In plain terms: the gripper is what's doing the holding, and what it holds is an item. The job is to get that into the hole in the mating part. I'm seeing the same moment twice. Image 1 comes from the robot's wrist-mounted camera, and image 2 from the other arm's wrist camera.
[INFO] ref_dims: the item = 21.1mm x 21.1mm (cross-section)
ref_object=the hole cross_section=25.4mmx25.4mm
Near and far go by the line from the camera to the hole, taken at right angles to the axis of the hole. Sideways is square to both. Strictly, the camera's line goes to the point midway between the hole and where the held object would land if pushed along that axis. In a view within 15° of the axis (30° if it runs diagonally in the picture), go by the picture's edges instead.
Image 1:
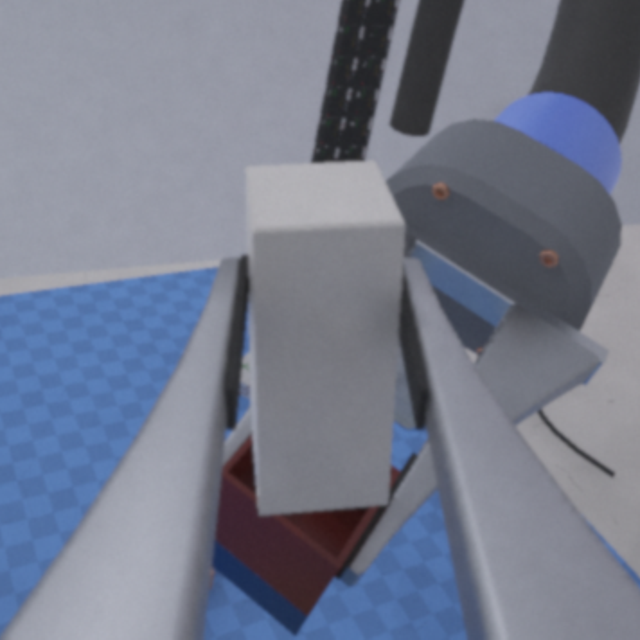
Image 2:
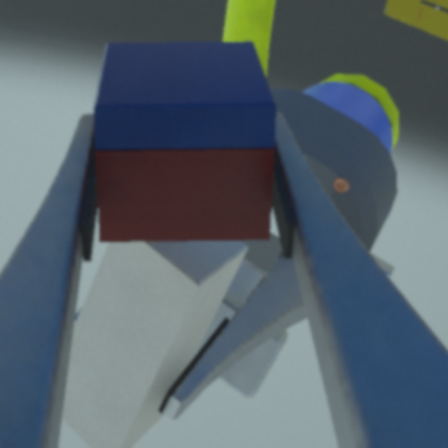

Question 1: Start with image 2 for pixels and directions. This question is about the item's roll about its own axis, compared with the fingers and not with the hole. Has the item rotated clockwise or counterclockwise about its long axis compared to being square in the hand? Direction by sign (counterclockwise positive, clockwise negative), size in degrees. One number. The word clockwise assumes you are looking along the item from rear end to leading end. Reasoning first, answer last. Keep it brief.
Across its leading end, its midline runs from [149, 204] to [224, 262]
Square in the fingers, that would run from [147, 206] to [226, 260]
So it's rolled about 6° counterclockwise
Answer: 6
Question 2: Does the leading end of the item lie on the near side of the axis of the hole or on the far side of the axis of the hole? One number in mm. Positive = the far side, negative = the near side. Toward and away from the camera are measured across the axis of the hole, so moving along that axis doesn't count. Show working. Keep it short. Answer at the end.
Image 2: leading end at [186, 232], hole at [182, 194]
Image 1: leading end at [315, 464], hole at [313, 471]
Let g be the gap along the axis, d the offset away from image 2's camera, and s the offset to the right in image 2
s ≈ 0.8 mm
In image 2 it looks 7.8 mm out along the axis: 0.85 g - 0.53 d = 7.8
In image 1 it looks 1.2 mm out along the axis: 0.66 g - 0.75 d - 0.05 s = 1.2
Solving: g = 18.0 mm, d = 14.2 mm
Answer: 14.2
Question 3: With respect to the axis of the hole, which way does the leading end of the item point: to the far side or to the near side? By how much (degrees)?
1 deg to the near side
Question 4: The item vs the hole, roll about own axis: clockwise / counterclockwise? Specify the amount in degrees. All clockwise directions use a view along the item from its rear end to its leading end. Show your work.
Across its leading end, its midline runs from [149, 204] to [224, 262]
Matched to the hole, that would run from [140, 218] to [230, 246]
So it's rolled about 36° counterclockwise
Answer: 36 deg counterclockwise
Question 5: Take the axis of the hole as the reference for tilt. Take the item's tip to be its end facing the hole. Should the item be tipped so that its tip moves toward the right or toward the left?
Its tip should move toward the left.
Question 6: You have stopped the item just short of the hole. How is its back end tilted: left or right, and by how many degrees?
Left, 21°
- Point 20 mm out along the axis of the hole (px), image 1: [349, 406]
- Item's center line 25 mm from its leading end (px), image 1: [317, 345]
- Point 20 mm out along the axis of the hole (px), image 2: [182, 285]
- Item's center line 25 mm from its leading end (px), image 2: [145, 321]
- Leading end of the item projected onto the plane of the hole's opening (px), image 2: [186, 157]
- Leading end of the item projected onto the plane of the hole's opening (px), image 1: [283, 522]
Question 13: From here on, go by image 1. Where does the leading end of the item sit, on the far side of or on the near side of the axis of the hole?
Near side
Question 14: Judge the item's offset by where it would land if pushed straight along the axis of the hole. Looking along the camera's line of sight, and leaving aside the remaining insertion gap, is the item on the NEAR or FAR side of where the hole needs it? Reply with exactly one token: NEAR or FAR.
NEAR
